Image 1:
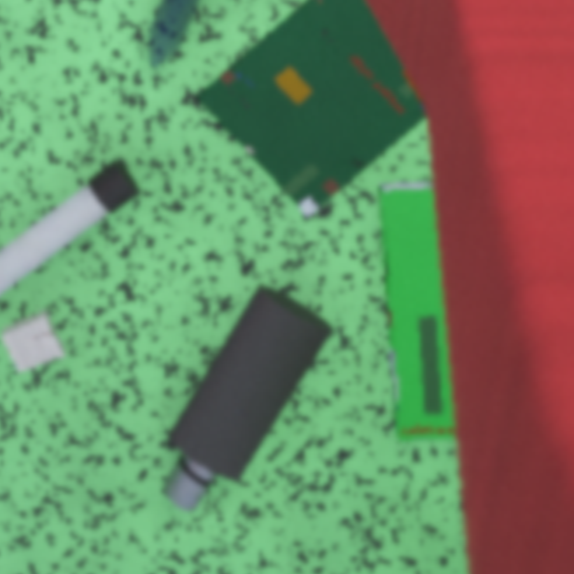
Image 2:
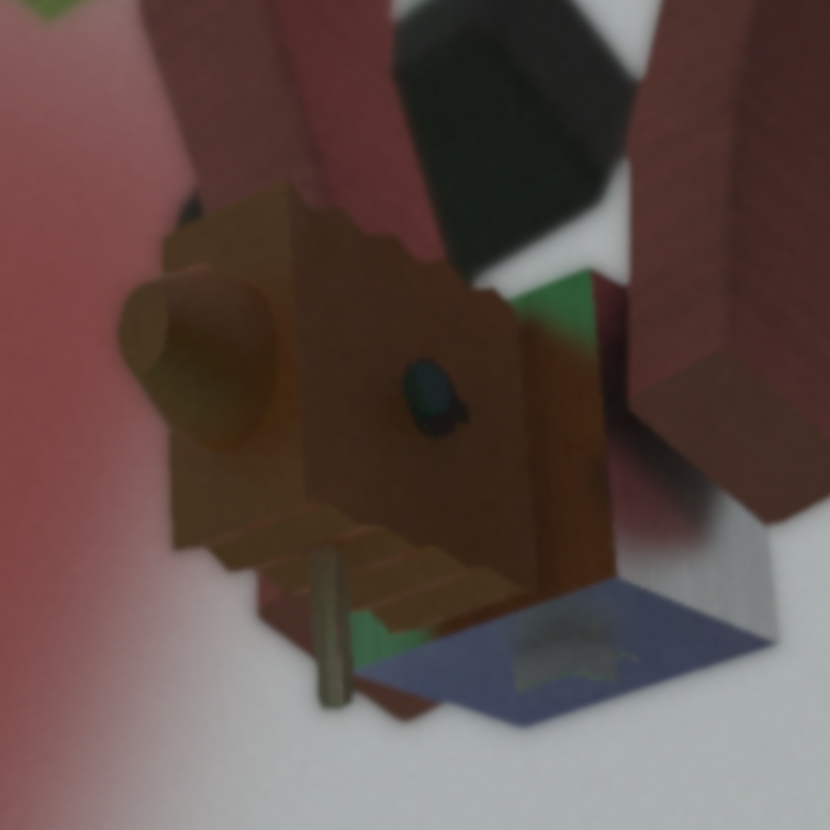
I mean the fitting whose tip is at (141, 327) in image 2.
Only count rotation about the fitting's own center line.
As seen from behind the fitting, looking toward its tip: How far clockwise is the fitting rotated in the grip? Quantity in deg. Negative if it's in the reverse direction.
-9
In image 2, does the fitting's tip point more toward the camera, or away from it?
toward
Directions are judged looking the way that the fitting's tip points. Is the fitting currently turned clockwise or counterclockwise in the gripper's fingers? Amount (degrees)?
counterclockwise, 9 degrees
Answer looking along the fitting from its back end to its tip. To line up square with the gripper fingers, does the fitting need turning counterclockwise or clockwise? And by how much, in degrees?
clockwise, 9 degrees
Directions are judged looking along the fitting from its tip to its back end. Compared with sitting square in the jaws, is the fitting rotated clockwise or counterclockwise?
clockwise
